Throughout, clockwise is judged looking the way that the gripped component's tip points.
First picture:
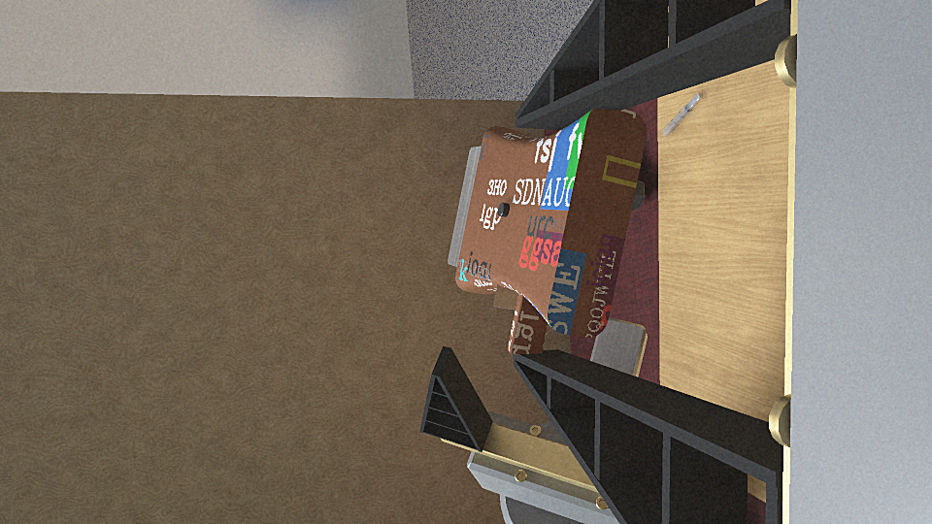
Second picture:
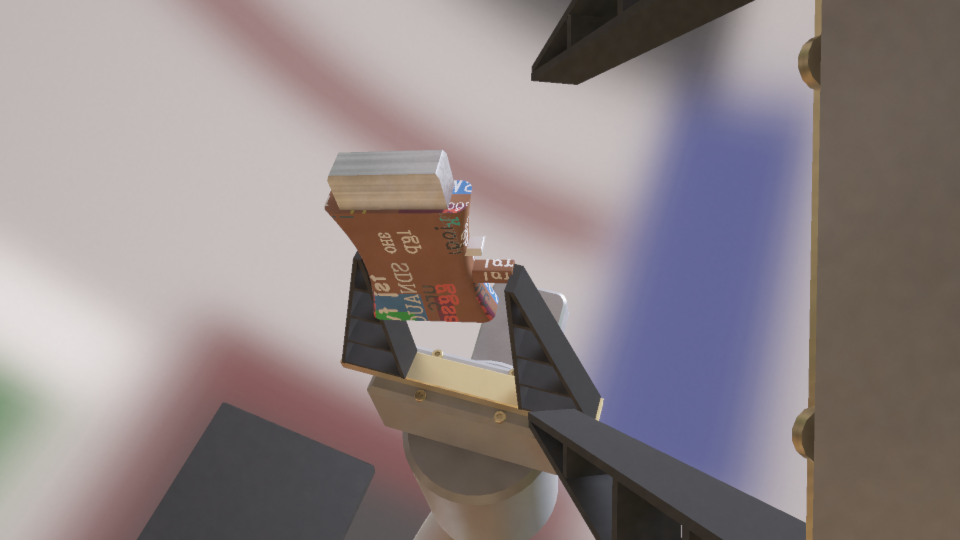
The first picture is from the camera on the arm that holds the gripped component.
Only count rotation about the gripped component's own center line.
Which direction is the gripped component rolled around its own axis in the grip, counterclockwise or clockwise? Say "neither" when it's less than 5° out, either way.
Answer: Clockwise

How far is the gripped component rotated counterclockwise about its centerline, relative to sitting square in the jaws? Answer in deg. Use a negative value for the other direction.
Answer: -10
